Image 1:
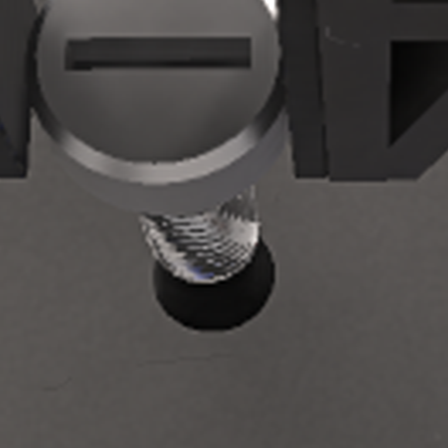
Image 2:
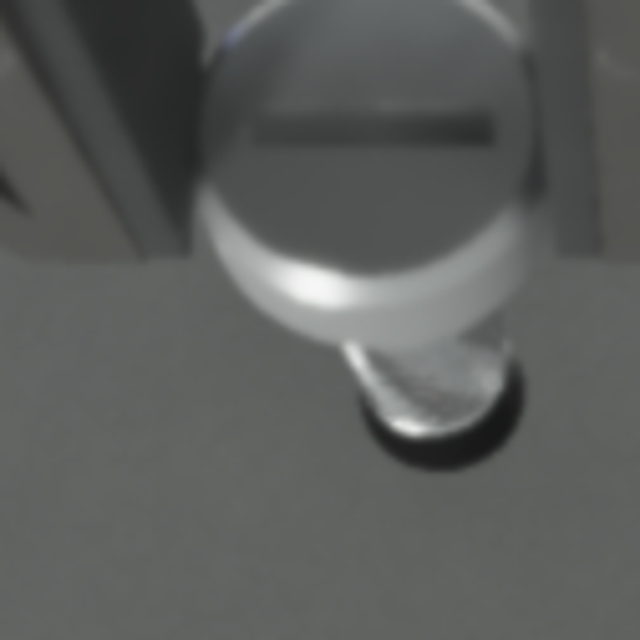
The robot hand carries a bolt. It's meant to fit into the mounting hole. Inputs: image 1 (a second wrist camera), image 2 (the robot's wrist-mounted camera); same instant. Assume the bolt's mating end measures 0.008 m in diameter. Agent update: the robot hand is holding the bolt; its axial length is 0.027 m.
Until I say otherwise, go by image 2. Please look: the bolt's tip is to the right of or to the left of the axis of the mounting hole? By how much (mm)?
Left, 0.2 mm
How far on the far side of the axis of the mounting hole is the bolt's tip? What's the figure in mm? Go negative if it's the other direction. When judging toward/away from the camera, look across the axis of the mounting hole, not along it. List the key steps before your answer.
Image 2: tip at (432, 366), mounting hole at (442, 392)
Image 1: tip at (205, 233), mounting hole at (213, 275)
Let g be the gap along the axis, d the offset away from image 2's camera, and s the offset to the right in image 2
s ≈ -0.2 mm
In image 2 it looks 1.4 mm out along the axis: 0.32 g + 0.95 d = 1.4
In image 1 it looks 3.0 mm out along the axis: 0.4 g - 0.92 d + 0.01 s = 3.0
Solving: g = 6.1 mm, d = -0.6 mm
So: -0.6
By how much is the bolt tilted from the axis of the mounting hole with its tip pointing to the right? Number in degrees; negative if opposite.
0
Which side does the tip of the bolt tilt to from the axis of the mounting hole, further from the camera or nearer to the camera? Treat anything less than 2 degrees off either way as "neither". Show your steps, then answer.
If it were straight, the bolt would be seen about 19° from end-on
It's seen about 22° from end-on
Its back end leans 22 - 19 = 3° further from the camera, so its tip points nearer to the camera
So: Nearer
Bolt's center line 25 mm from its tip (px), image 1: (162, 71)
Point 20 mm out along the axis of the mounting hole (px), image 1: (180, 153)
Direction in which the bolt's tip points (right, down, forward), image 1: [0.00, 0.28, 0.96]
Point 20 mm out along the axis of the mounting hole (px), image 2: (408, 259)
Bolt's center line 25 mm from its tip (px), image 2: (374, 149)
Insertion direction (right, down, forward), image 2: [-0.01, 0.24, 0.97]
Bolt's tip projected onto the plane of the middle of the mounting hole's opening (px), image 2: (442, 402)
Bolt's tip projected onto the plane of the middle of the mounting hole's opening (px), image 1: (214, 268)
